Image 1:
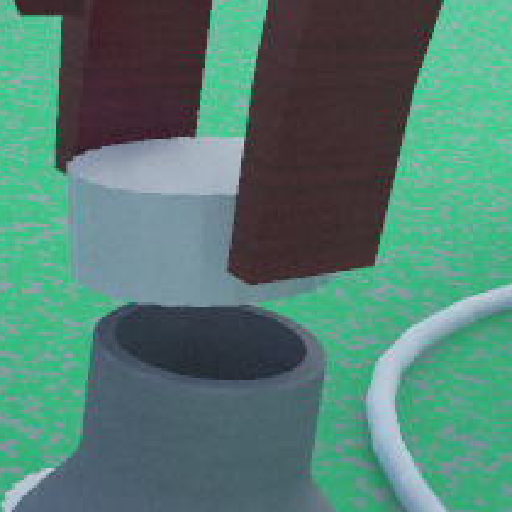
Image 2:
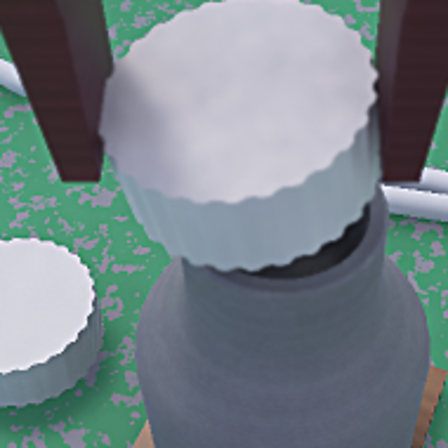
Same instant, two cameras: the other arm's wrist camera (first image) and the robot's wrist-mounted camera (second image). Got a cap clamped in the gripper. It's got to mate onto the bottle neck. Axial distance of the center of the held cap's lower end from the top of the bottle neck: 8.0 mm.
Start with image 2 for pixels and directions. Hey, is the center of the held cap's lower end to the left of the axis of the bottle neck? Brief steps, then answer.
Leading end at (253, 163), bottle neck at (282, 209)
Gap along the axis ≈ 8.0 mm
Pushed straight on, it lands at (255, 205)
Its miss has a component of 27.5 px left
Scale that way ≈ 7.46 px/mm
Offset = 27.5 / 7.46 = 3.7 mm
Answer: Yes
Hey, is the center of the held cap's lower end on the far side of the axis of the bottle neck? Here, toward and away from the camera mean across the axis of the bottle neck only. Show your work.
Image 2: leading end at (253, 163), bottle neck at (282, 209)
Image 1: leading end at (206, 267), bottle neck at (211, 339)
Let g be the gap along the axis, d the offset away from image 2's camera, and s the offset to the right in image 2
s ≈ -3.7 mm
In image 2 it looks 5.8 mm out along the axis: 0.66 g + 0.75 d + 0.02 s = 5.8
In image 1 it looks 8.7 mm out along the axis: 0.92 g + 0.25 d - 0.3 s = 8.7
Solving: g = 8.0 mm, d = 0.8 mm
Answer: Yes
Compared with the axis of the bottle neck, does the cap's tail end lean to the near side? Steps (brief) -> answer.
If it were straight, the cap would be seen about 44° from end-on
It's seen about 42° from end-on
Its tail end leans 44 - 42 = 2° to the near side, so its leading end points to the far side
Answer: Yes
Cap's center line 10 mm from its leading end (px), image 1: (206, 187)
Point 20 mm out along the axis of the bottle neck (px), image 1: (231, 184)
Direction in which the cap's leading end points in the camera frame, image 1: [-0.02, 0.97, 0.23]
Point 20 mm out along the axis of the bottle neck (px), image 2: (282, 96)
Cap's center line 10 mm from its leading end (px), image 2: (239, 109)
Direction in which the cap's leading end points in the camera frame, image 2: [0.14, 0.54, 0.83]
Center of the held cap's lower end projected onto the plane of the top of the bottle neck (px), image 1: (199, 327)
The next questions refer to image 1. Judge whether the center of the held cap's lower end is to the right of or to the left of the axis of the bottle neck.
Left
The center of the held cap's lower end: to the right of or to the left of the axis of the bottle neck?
Left
